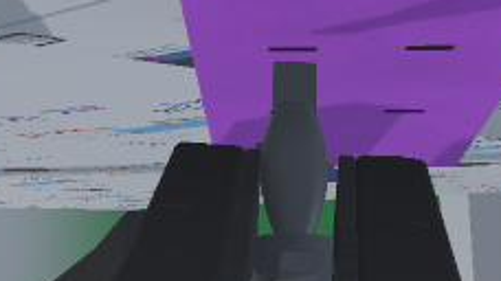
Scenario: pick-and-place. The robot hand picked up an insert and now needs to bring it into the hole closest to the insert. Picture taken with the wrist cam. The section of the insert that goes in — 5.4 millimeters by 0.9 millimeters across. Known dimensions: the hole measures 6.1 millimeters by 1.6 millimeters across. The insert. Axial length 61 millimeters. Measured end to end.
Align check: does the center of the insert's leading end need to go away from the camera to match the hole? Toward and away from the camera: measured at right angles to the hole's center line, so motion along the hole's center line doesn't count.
yes
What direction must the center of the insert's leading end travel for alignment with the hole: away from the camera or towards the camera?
away
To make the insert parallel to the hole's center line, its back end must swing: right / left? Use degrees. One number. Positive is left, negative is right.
-1.3
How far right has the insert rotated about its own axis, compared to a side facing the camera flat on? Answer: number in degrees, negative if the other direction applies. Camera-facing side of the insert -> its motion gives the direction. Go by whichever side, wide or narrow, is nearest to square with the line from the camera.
2.6
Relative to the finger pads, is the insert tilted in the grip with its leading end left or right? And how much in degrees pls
3.7 degrees left
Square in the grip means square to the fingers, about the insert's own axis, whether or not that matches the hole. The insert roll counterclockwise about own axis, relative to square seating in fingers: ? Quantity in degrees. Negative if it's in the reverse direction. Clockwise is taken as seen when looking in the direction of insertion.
-2.0
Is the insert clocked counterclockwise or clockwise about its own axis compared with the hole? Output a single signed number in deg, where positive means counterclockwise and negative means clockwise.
-1.8
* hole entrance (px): (292, 49)
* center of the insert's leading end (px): (294, 62)
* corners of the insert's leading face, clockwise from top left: (273, 61), (316, 62), (316, 64), (273, 63)
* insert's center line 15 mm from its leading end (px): (294, 184)
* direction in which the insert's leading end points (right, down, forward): [0.01, -0.88, 0.48]
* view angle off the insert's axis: 70.7 degrees
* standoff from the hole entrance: 2.9 mm
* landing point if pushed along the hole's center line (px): (294, 40)
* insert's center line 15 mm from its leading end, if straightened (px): (296, 185)
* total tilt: 2.1 degrees
